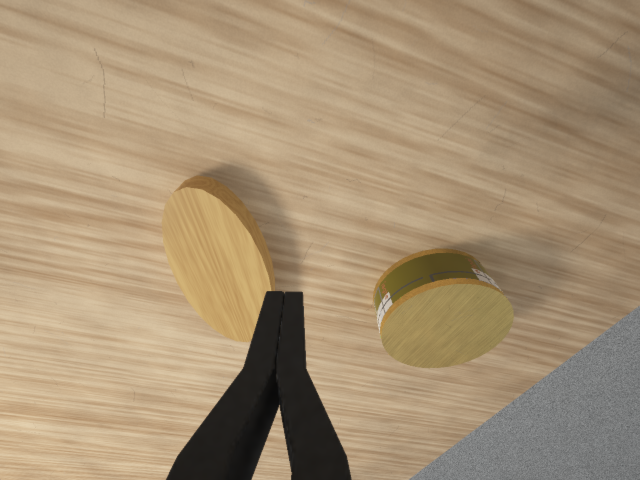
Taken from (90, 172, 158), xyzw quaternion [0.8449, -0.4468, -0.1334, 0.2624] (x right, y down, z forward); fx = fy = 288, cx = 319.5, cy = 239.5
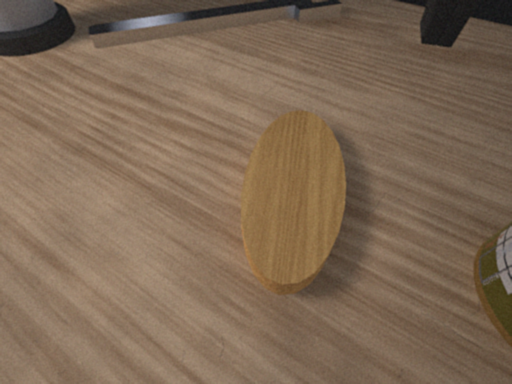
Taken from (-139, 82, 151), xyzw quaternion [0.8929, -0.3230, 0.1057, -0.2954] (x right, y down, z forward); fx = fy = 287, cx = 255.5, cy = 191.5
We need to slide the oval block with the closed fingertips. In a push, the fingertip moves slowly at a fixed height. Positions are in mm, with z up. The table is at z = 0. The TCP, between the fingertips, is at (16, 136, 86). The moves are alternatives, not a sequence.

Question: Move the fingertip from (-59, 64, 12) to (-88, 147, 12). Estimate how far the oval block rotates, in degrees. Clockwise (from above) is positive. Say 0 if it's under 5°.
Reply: 34

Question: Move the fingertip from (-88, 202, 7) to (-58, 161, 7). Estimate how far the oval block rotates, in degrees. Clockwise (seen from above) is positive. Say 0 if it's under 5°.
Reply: 0

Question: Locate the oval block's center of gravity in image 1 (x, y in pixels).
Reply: (225, 271)
